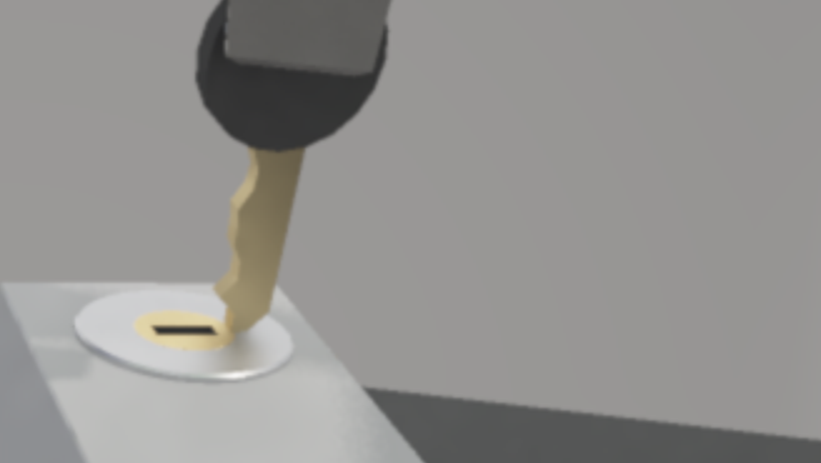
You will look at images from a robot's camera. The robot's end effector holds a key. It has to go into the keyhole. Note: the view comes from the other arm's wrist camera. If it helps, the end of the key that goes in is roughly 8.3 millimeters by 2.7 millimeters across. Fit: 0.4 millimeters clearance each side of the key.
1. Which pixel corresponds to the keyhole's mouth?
(184, 330)

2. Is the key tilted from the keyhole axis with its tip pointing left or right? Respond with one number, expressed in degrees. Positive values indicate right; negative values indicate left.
-3

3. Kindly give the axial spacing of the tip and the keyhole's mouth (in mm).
0.3

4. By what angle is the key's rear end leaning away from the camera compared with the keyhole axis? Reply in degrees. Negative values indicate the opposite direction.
-7

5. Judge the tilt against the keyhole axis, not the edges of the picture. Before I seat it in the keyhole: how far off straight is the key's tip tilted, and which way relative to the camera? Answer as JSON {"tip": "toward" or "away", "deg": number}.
{"tip": "away", "deg": 7}

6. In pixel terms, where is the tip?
(235, 327)

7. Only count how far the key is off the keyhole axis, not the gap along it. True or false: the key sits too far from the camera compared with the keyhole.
True

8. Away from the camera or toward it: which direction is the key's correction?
Toward the camera.

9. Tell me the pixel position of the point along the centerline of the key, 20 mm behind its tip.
(261, 200)

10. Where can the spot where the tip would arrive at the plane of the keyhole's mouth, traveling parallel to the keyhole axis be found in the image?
(234, 329)

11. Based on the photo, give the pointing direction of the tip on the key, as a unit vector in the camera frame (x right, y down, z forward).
[-0.12, 0.82, 0.56]

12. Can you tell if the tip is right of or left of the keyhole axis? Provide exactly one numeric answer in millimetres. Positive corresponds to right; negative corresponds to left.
7.0

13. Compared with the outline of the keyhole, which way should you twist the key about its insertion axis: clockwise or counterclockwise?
Twist it clockwise.

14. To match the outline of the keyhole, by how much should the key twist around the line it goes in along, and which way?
Clockwise, 7°.

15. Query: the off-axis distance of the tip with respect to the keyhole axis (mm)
7.5
